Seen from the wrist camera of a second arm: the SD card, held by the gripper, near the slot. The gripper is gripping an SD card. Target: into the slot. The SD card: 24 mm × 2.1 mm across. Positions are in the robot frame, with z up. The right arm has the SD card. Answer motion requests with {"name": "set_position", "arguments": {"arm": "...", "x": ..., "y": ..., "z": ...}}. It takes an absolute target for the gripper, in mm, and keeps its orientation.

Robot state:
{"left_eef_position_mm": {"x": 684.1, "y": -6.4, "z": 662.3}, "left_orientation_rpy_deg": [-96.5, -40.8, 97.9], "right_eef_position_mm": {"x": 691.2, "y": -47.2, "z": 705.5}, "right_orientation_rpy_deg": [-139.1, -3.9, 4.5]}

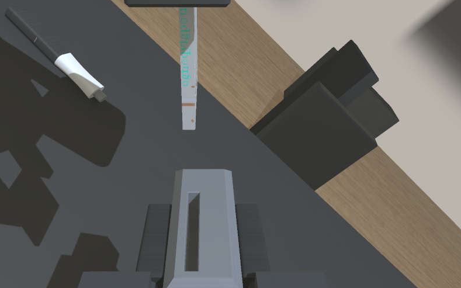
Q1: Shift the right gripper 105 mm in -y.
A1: {"name": "set_position", "arguments": {"arm": "right", "x": 691.2, "y": -152.2, "z": 705.5}}
